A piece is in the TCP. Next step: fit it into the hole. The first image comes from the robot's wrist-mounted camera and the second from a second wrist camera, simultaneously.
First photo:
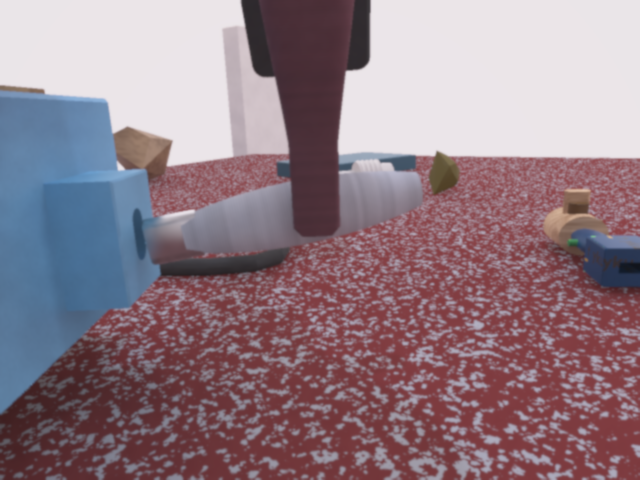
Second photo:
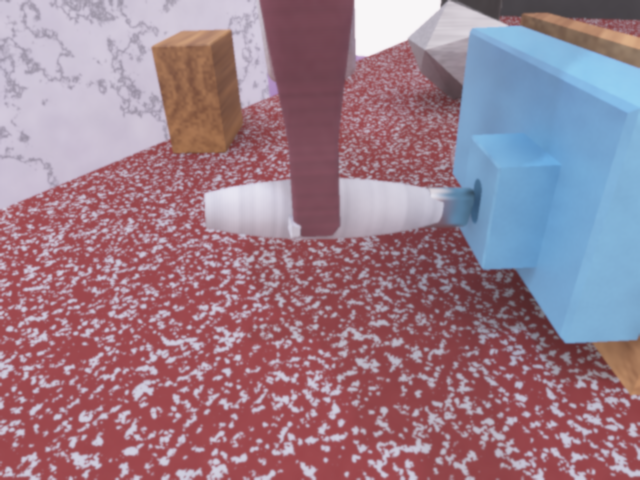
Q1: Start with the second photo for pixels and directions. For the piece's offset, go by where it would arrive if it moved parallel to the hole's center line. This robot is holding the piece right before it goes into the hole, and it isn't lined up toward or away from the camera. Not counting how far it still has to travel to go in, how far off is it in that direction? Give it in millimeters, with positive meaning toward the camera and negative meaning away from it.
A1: -1 mm

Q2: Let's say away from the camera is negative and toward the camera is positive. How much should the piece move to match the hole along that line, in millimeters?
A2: +1 mm

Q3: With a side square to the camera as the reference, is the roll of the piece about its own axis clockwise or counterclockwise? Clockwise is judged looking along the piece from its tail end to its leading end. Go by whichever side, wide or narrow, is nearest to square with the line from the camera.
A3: clockwise

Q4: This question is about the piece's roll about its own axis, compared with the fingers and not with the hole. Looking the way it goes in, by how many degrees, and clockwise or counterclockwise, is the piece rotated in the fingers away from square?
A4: It's rotated 9.2° clockwise away from square.

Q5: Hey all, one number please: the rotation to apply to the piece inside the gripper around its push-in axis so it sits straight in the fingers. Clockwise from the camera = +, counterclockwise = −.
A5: -9.2°

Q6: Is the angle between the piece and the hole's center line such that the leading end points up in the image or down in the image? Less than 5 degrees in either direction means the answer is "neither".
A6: neither

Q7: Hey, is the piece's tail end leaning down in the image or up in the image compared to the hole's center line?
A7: up

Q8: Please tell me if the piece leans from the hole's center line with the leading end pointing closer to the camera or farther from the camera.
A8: farther

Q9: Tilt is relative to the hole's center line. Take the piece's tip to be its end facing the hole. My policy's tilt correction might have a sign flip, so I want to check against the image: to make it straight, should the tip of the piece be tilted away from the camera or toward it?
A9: The tip should be tilted toward the camera.

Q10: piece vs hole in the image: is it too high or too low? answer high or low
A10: low

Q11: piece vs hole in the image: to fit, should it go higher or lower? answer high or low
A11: high

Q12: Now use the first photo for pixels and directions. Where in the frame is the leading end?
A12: [148, 242]

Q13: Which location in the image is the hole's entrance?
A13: [139, 234]

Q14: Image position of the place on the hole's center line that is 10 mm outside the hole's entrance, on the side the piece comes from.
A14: [190, 232]

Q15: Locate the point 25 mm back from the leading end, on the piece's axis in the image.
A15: [273, 217]

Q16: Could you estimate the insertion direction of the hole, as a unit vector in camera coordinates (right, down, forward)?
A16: [-1.00, 0.04, -0.01]

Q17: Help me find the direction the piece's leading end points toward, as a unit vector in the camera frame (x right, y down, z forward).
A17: [-0.97, 0.20, -0.13]

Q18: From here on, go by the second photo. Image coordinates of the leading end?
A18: [467, 207]

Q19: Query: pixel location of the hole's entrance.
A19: [476, 201]

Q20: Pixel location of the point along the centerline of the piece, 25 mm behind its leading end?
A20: [357, 208]

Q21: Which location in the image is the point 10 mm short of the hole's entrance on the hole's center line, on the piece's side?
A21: [430, 203]

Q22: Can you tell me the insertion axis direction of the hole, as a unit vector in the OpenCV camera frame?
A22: [1.00, -0.05, 0.00]

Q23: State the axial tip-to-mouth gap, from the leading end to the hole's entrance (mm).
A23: 2

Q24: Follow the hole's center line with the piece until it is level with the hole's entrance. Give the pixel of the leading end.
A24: [474, 207]

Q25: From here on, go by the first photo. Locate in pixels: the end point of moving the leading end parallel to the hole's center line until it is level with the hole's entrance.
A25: [139, 243]
